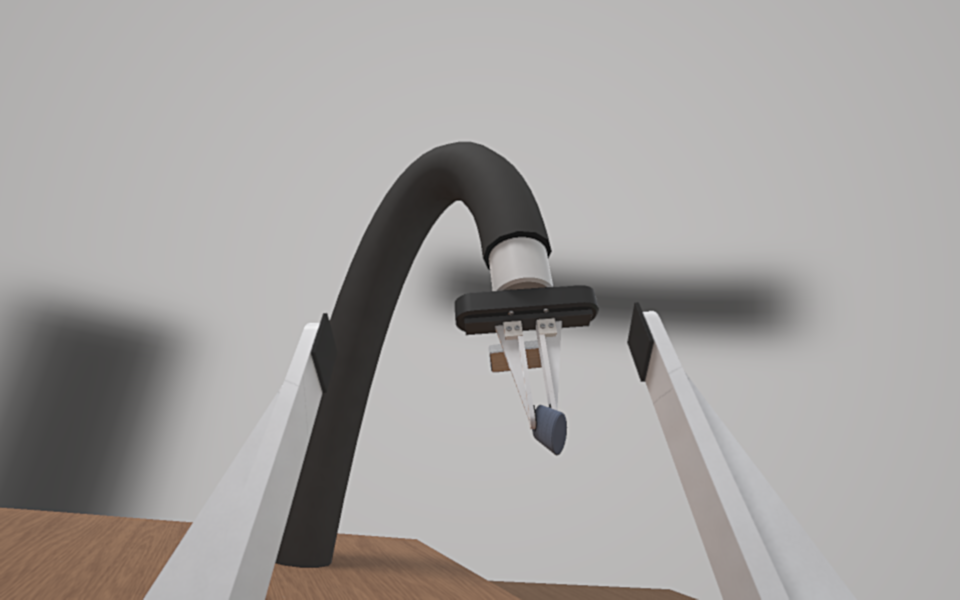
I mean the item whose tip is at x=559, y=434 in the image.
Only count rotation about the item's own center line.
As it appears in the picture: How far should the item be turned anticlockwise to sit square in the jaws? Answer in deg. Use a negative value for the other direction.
12.5
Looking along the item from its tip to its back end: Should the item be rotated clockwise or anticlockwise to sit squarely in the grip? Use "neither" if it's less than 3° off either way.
anticlockwise
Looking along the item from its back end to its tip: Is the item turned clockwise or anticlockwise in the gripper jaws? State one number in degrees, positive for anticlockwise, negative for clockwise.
12.5
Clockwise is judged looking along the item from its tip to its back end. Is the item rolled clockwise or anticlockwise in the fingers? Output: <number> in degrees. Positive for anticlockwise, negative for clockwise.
-12.5
